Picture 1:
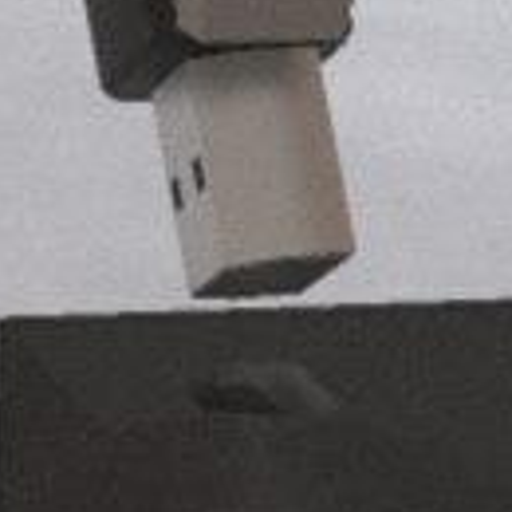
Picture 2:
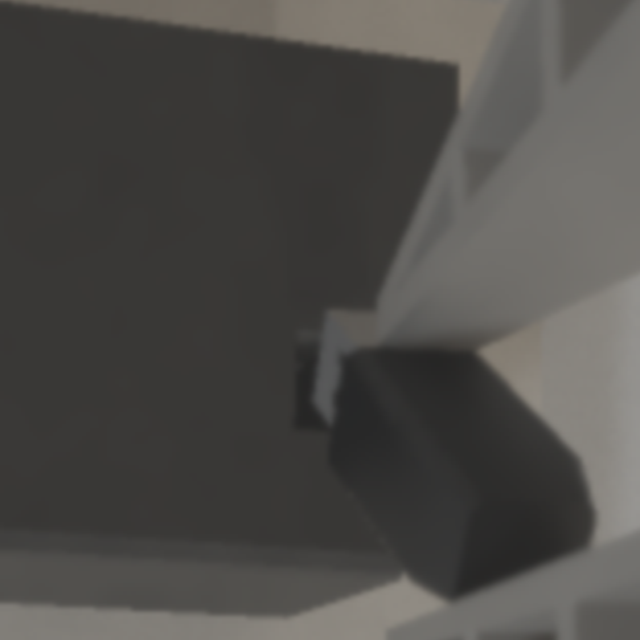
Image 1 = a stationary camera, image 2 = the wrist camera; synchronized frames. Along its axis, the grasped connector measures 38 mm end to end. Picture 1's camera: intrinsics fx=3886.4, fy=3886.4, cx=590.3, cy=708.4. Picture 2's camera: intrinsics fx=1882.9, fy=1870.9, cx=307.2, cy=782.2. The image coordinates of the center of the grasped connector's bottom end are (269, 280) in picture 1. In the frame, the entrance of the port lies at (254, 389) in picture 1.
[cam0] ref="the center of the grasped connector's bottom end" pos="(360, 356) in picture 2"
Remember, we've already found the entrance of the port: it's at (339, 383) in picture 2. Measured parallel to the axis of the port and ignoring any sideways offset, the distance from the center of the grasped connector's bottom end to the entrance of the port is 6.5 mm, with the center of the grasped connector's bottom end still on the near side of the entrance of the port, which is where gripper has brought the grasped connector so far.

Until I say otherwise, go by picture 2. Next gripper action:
Swing the grasped connector's rear end 2° left and 33° up in the image, pivoting on its tip. Roll it 3° clockwise, as seen from its rear end. Move the grasped connector 0.9 mm down in the image. Then slide it straight in.
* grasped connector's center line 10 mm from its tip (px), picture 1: (235, 104)
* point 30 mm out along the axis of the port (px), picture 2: (459, 297)
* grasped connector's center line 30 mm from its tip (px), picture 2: (483, 506)
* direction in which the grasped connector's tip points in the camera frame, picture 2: [-0.27, -0.54, 0.80]
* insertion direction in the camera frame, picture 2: [-0.27, 0.00, 0.96]
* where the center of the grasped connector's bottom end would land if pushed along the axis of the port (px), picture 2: (338, 373)
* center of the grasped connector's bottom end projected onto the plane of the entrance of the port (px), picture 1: (261, 394)
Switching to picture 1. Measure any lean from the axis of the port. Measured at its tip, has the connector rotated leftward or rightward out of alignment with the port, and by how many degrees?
Rightward, 14°
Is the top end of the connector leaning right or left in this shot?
Left.
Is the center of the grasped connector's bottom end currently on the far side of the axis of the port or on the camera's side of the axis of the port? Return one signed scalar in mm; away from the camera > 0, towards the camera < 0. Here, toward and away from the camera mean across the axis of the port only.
-0.8
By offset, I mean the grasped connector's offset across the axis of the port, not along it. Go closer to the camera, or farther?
Farther.
